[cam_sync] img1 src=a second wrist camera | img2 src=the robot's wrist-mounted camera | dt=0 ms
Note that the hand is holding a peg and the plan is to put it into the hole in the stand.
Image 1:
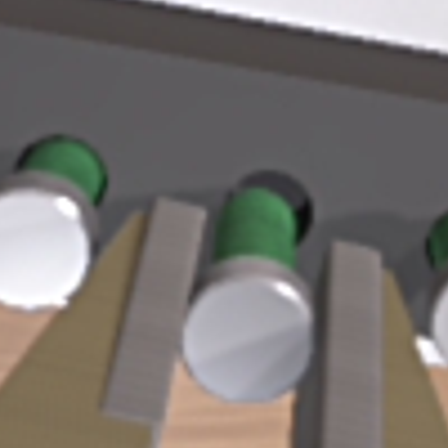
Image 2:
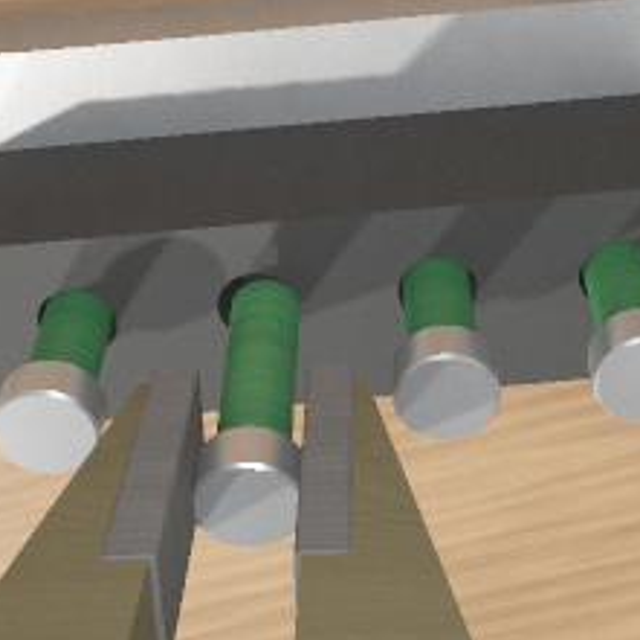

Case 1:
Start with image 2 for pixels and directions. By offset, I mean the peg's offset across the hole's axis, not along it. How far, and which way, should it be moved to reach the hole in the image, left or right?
1.3 mm left

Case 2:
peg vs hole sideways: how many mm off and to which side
1.3 mm, right

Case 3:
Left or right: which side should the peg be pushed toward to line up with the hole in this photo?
left

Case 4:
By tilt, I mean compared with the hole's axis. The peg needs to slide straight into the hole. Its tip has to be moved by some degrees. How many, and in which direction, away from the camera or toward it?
2 degrees, away from the camera.

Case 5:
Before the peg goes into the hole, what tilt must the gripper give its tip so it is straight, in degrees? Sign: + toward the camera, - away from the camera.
-2°

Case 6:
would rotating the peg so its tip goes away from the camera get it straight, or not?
yes

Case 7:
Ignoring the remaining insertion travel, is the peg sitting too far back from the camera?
No.
